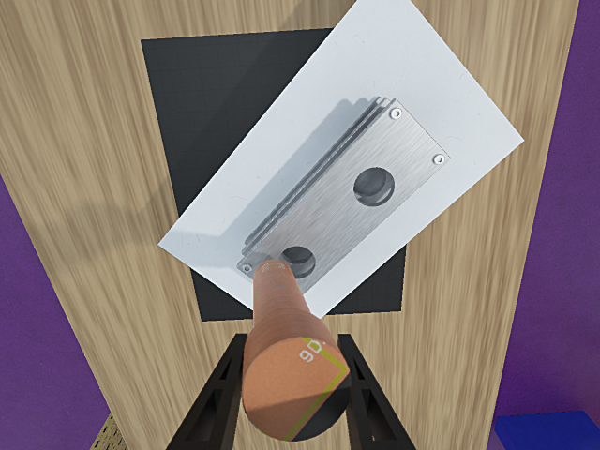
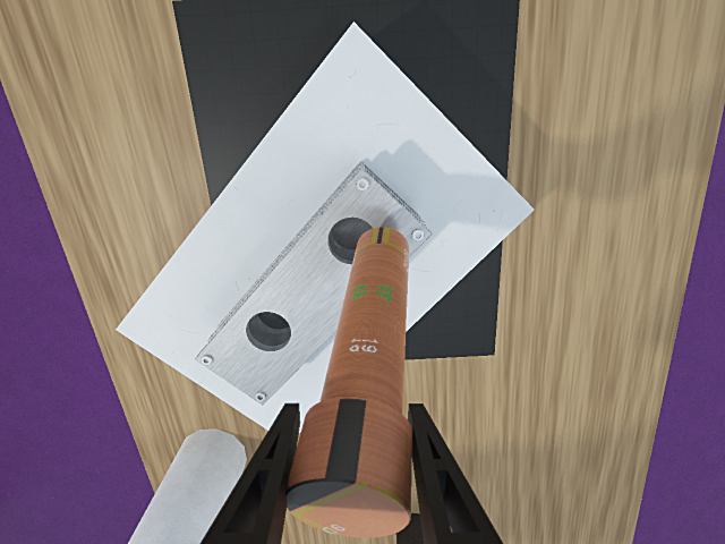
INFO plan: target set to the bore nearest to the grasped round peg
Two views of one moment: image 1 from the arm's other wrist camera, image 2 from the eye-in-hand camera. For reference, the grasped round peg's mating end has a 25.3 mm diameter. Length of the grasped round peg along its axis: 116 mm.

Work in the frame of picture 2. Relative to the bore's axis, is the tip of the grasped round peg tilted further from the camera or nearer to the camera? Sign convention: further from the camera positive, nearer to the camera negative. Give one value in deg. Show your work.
If it were straight, the grasped round peg would be seen about 18° from end-on
It's seen about 34° from end-on
Its back end leans 34 - 18 = 16° further from the camera, so its tip points nearer to the camera
=> -16
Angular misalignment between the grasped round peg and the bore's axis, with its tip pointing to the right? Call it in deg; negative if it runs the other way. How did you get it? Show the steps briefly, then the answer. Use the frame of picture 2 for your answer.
Tip at [382, 249]
50 mm back along its center line: [372, 323]
If it were straight, that would be at [391, 290]
The difference has a component of 20.4 px to the left
At about 2.7 px/mm, that's 20.4 / 2.7 = 7.6 mm
Its back end leans asin(7.6 / 50) = 9° that way, so its tip points to the right
=> +9
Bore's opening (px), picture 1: [296, 262]
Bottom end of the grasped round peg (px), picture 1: [273, 278]
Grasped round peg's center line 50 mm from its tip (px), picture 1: [279, 307]
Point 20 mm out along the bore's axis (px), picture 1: [297, 278]
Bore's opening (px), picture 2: [352, 241]
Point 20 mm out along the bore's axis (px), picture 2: [351, 252]
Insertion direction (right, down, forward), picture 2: [-0.01, -0.35, 0.94]
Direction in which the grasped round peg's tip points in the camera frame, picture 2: [0.12, -0.60, 0.79]
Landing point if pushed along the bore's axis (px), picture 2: [380, 239]
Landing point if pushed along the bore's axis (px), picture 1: [275, 264]
